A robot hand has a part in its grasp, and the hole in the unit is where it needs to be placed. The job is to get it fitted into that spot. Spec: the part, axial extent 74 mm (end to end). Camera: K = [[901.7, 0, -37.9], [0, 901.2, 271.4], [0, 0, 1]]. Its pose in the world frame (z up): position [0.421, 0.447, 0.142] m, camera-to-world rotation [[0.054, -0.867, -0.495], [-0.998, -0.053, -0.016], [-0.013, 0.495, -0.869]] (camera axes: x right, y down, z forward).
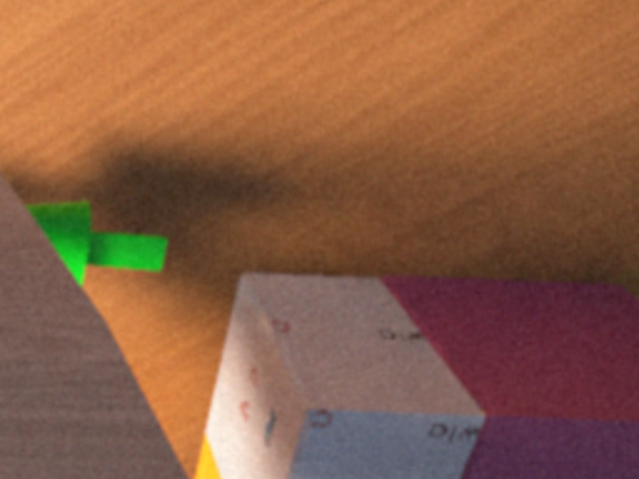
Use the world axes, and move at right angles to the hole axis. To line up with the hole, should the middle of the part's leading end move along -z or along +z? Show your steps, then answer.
Move toward the bottom of the picture ≈ 25.9 mm, along [-0.83, -0.01, 0.55]
Move to the far side ≈ 11.9 mm, along [-0.55, -0.01, -0.83]
z: 25.9 × 0.55 + 11.9 × -0.83 = 4.4 mm
Answer: +z
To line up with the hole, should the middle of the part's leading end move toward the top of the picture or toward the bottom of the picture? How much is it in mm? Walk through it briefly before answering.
Tip at x=163, y=252, hole at x=269, y=428
Gap along the axis ≈ 20.2 mm
Pushed straight in, it lands at x=300, y=258
Its miss has a component of 170.7 px toward the top of the picture
Scale that way ≈ 6.59 px/mm
Offset = 170.7 / 6.59 = 25.9 mm
Answer: 25.9 mm down
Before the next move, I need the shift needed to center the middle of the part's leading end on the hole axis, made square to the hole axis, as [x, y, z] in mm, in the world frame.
[-28.1, -0.4, 4.5]
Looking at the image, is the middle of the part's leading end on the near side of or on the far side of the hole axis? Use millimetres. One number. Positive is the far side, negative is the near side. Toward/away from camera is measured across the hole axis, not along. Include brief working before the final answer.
Tip at x=163, y=252, hole at x=269, y=428
Gap along the axis ≈ 20.2 mm
Pushed straight in, it lands at x=300, y=258
Its miss has a component of 28.7 px to the near side
Scale that way ≈ 2.42 px/mm
Offset = 28.7 / 2.42 = 11.9 mm
Answer: -11.9
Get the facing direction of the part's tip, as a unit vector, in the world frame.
[-0.02, -1.00, 0.00]
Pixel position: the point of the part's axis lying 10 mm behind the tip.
x=95, y=247
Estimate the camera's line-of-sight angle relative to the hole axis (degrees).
71
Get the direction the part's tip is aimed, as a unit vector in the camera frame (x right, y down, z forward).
[1.00, 0.07, 0.03]
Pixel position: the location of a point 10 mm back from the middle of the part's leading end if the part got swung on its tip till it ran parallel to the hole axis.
x=95, y=249
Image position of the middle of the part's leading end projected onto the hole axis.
x=141, y=423
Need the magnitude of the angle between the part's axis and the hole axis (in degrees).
2
